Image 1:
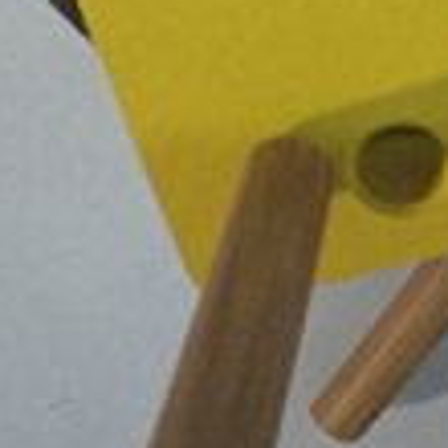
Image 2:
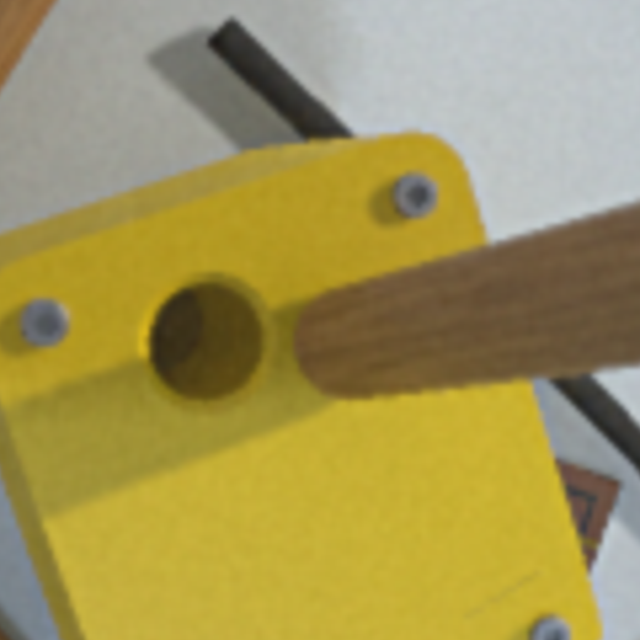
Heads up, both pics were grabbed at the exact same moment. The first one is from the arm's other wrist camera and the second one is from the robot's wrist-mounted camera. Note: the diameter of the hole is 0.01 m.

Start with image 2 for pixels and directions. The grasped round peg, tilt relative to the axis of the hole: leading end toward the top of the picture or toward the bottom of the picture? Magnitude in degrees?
10 degrees down

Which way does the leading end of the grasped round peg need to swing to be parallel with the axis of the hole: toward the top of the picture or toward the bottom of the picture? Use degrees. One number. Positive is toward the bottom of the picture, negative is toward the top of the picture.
-10

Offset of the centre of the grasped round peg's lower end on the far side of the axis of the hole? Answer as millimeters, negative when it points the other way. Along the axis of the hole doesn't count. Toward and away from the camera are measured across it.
+11.0

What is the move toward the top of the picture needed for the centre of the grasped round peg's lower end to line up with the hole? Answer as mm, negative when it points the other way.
-3.4

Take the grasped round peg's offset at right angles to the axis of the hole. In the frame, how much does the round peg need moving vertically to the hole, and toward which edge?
3.4 mm, toward the bottom edge

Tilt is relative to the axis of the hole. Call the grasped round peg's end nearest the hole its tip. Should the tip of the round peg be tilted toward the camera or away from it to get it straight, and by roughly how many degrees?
Away from the camera, 2°
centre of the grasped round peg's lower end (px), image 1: [290, 173]
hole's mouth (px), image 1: [401, 169]
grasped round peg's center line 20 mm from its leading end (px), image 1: [257, 290]
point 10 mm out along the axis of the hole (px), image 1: [402, 211]
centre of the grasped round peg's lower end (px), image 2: [347, 343]
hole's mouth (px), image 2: [208, 343]
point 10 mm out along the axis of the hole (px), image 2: [237, 353]
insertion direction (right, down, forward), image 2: [-0.36, -0.01, 0.93]
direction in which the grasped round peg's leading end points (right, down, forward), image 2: [-0.43, 0.14, 0.89]
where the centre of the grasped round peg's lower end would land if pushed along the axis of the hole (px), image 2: [341, 342]
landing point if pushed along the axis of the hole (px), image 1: [291, 166]
